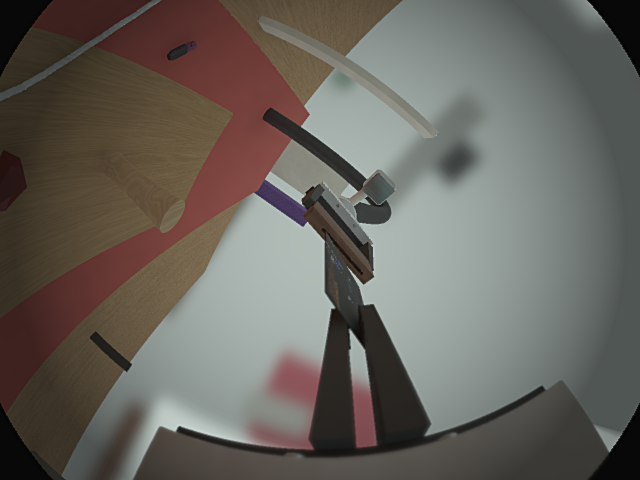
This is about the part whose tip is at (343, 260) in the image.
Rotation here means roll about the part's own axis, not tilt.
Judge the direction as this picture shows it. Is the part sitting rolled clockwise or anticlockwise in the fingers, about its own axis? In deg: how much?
23° anticlockwise

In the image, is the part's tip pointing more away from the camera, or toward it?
Away
